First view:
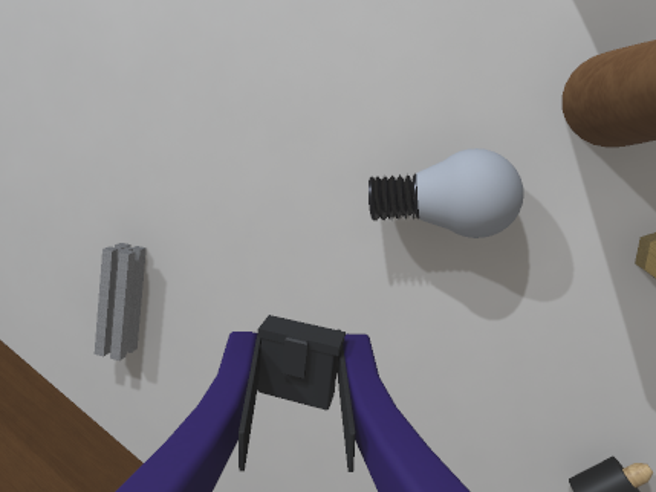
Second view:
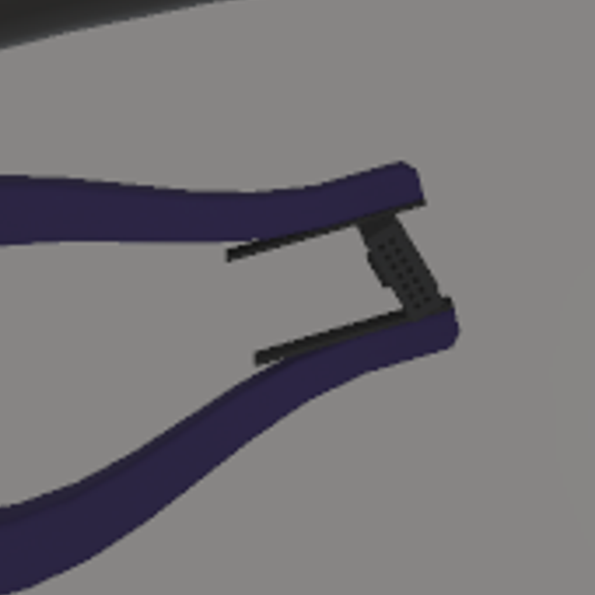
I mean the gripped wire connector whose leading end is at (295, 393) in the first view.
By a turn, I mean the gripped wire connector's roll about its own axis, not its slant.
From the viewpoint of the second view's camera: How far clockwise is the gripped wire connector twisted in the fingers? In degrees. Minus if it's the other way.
-16
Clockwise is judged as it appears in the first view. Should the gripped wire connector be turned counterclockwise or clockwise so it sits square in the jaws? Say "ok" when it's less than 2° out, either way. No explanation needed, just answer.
Counterclockwise
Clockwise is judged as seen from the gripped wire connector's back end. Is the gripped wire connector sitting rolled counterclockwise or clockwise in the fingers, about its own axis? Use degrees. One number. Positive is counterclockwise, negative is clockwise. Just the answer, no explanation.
-16
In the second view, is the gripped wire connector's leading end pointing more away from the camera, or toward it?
Toward
